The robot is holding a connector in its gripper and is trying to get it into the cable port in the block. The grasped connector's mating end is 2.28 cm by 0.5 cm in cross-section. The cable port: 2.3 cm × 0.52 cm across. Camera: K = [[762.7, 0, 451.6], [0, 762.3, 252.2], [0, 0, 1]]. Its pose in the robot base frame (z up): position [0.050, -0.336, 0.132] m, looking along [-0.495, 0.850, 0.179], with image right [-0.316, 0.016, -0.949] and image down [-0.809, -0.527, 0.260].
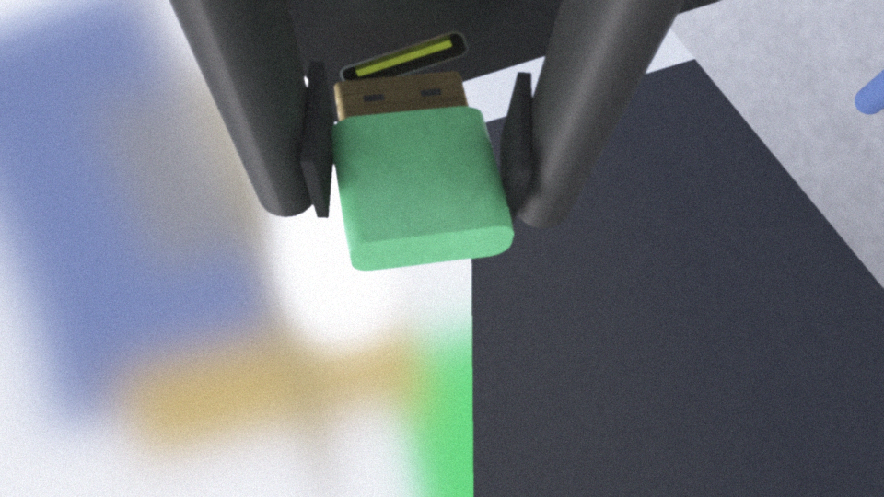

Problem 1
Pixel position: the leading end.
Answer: [398, 85]

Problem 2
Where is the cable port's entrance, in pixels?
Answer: [403, 61]

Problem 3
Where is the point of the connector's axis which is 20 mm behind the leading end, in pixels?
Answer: [416, 173]

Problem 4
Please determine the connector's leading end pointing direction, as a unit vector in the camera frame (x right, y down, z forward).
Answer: [-0.19, -0.85, 0.49]

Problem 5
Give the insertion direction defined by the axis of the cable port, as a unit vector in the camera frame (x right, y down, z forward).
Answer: [-0.12, -0.82, 0.57]

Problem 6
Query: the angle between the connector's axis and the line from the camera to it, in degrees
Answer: 48

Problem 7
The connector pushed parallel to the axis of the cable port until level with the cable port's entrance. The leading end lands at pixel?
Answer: [396, 66]

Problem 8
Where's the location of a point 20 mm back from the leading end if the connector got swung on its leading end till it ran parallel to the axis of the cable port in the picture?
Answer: [407, 168]

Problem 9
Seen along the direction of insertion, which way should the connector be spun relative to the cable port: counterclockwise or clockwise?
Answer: It should be spun counterclockwise.

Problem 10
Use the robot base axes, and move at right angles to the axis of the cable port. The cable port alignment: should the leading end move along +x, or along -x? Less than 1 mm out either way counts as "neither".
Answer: neither

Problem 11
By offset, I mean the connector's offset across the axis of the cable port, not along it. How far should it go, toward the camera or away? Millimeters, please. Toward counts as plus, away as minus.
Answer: +1 mm

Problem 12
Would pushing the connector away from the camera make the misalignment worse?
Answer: Yes

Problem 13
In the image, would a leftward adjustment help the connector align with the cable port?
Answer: No

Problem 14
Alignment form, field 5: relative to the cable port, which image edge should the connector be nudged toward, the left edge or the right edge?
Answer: Right edge

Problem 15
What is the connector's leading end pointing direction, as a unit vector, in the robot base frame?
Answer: [0.51, 0.86, 0.05]

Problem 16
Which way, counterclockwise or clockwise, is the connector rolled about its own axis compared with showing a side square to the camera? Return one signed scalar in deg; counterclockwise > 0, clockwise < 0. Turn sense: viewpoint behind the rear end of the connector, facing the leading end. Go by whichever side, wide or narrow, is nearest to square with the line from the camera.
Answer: -9

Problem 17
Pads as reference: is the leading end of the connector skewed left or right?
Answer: Left

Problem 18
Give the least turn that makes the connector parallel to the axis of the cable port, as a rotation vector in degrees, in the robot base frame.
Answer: [-3, 1, 6]

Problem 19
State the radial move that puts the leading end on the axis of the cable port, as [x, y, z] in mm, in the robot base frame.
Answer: [0.5, -0.2, -1.7]

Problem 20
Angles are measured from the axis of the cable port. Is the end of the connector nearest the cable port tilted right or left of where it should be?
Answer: left

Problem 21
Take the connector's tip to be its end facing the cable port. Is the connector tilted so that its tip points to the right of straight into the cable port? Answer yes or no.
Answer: no

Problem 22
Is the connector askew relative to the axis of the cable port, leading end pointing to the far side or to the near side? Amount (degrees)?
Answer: 5° to the near side

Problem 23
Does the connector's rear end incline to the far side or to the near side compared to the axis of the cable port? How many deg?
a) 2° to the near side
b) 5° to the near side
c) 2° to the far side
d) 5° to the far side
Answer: d

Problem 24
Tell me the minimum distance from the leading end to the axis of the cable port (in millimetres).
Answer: 2
